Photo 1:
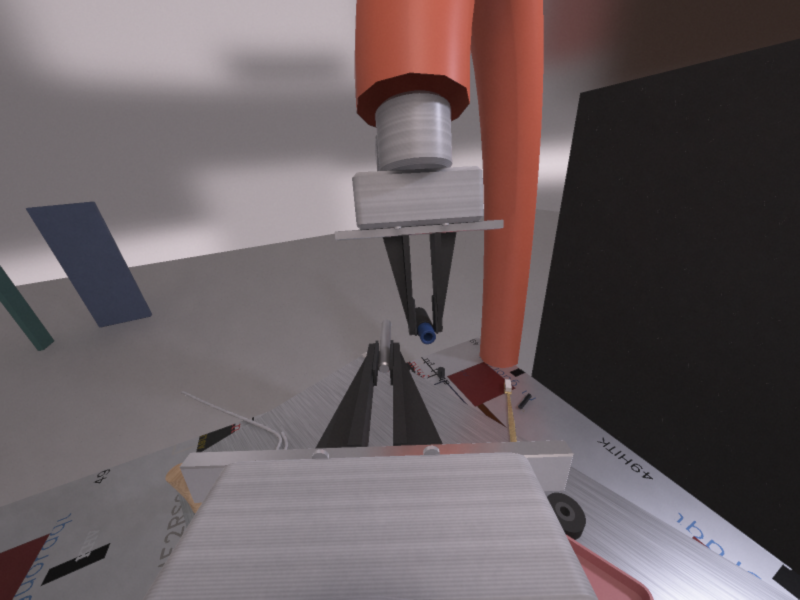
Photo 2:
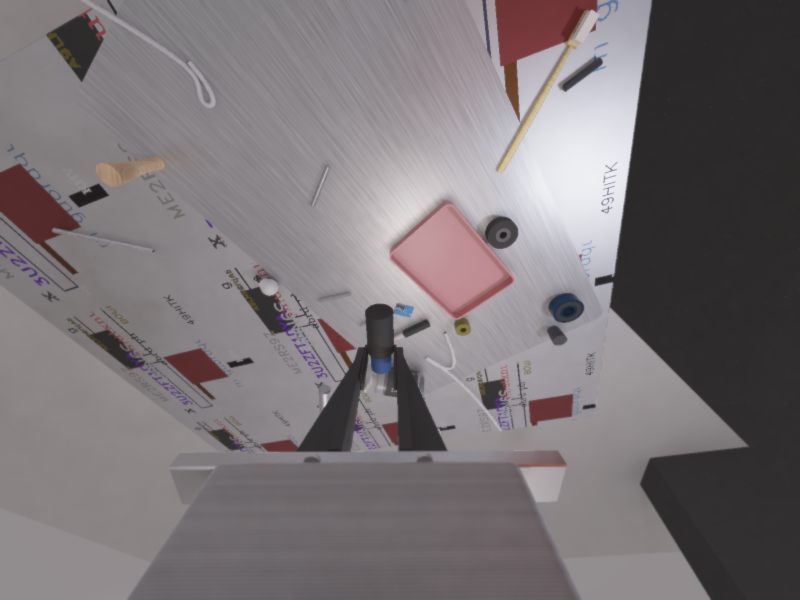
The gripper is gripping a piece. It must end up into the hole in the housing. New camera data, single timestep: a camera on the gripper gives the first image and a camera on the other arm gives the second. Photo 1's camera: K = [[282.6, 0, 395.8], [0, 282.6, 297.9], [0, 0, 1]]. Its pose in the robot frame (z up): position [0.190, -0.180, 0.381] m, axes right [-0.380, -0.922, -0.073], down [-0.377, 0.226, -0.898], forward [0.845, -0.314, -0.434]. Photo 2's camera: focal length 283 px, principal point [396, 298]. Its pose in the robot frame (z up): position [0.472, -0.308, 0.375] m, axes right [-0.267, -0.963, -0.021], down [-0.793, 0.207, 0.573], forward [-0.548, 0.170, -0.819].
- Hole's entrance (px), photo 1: [428, 337]
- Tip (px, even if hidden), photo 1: [386, 323]
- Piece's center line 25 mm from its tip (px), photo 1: [385, 340]
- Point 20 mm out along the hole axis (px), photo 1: [434, 352]
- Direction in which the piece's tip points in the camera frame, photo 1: [-0.01, -0.35, 0.94]
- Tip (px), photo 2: [324, 388]
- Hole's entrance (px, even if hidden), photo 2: [381, 367]
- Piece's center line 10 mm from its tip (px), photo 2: [325, 401]
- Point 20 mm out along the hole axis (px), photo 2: [382, 389]
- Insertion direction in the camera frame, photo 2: [0.00, -0.85, -0.52]
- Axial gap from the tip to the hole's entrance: 0 mm
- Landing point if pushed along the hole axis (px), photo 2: [324, 388]
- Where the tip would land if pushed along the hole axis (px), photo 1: [386, 323]
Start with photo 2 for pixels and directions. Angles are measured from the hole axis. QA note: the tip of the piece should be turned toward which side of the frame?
Left
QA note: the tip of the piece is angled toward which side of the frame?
Right
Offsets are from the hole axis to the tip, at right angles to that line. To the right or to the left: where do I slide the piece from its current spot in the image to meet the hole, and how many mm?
To the right, 33 mm
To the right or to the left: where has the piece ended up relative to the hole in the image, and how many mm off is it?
To the left, 33 mm
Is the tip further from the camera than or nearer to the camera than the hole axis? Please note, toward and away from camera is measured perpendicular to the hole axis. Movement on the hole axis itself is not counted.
Nearer
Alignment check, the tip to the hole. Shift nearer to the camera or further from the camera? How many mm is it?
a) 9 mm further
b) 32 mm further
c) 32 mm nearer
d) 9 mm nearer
a
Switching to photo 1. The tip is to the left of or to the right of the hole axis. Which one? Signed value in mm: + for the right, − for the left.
-26
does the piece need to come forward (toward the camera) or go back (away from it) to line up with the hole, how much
back, 22 mm
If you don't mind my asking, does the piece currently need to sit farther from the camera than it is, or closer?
farther
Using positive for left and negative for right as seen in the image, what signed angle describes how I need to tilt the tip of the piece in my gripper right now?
5.4°
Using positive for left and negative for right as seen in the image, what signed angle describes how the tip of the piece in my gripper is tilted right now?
-5.4°
